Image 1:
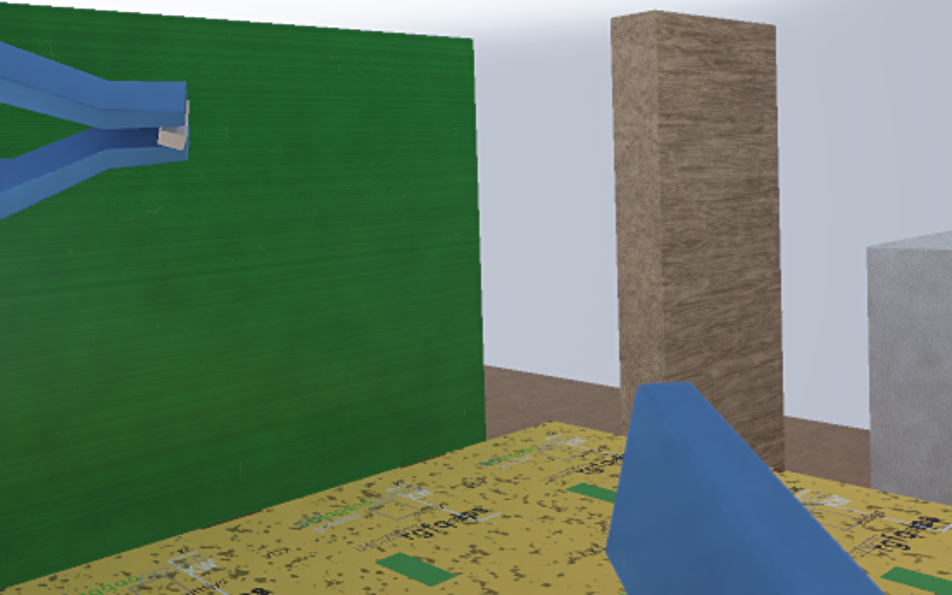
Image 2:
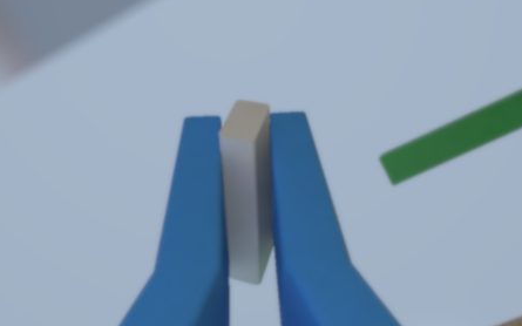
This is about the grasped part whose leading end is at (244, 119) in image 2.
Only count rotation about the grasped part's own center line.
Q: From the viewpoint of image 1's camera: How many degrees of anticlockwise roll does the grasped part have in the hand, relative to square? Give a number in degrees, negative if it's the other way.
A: -19
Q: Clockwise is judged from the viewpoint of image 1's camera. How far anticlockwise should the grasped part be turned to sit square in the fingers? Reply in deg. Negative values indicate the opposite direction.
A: +19
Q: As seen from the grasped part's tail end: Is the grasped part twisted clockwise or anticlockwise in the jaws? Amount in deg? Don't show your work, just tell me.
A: anticlockwise, 19°
